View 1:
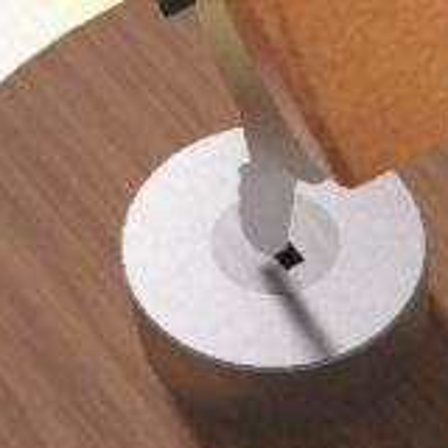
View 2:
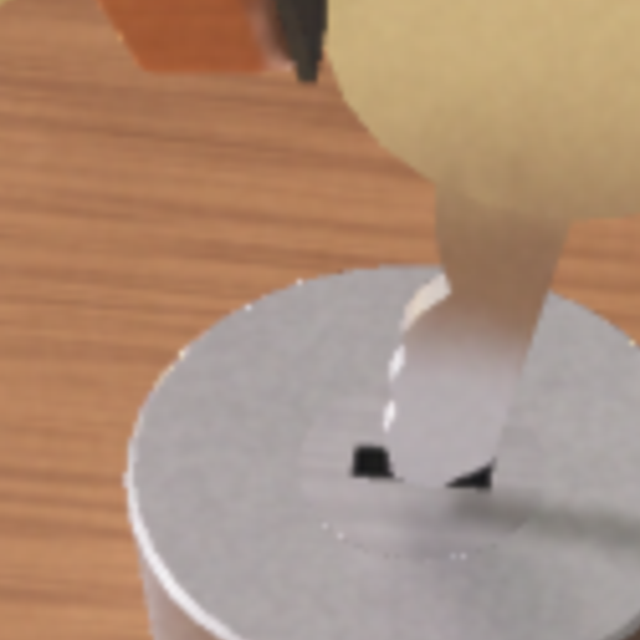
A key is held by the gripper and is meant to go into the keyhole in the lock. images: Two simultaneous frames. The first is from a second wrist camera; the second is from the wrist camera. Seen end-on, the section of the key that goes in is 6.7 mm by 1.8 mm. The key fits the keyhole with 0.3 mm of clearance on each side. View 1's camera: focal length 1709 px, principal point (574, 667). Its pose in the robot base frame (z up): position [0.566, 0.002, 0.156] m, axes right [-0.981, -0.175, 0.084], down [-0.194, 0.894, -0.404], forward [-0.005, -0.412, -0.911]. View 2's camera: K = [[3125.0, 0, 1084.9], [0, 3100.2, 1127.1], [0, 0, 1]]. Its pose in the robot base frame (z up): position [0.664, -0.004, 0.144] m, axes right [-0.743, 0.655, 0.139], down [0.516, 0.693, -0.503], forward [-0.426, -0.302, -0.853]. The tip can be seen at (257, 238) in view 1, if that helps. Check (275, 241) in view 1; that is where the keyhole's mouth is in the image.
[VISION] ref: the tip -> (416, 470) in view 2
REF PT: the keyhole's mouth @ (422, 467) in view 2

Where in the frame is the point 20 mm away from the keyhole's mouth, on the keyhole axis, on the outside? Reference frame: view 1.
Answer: (258, 97)

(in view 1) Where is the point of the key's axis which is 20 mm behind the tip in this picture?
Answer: (269, 131)

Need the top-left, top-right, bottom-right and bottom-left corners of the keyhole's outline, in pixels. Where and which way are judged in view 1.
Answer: (244, 222), (264, 211), (306, 260), (286, 271)

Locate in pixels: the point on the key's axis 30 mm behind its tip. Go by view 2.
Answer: (549, 33)

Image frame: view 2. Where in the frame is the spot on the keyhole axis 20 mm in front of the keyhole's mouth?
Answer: (405, 177)

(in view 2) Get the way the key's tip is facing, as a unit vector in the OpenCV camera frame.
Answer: [-0.37, 0.47, 0.80]

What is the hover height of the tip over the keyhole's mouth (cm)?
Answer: 0.18 cm

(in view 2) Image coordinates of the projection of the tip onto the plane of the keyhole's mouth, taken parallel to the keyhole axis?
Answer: (417, 494)

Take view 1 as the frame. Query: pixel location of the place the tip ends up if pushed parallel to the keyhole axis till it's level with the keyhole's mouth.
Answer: (258, 250)

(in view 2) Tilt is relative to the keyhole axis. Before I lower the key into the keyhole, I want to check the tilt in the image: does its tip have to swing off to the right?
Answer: Yes

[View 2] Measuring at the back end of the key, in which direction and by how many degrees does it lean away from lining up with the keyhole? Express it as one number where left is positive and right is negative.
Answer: -13.3°

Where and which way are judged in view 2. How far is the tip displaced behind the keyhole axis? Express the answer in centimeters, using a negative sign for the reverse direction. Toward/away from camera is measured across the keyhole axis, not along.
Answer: -0.19

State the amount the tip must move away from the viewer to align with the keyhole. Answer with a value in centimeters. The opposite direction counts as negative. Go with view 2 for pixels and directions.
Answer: +0.19

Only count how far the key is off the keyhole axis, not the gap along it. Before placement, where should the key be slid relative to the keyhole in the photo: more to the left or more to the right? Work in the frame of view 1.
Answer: It should be slid more to the right.

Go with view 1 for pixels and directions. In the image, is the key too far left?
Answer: Yes
